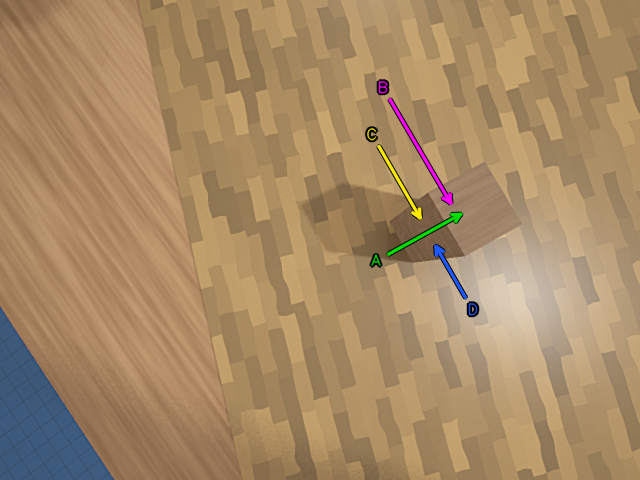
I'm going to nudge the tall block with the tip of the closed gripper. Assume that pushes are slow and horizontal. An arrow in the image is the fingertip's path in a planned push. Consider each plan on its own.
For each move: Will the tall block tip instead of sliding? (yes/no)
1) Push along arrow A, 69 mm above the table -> yes
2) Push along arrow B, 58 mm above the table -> yes
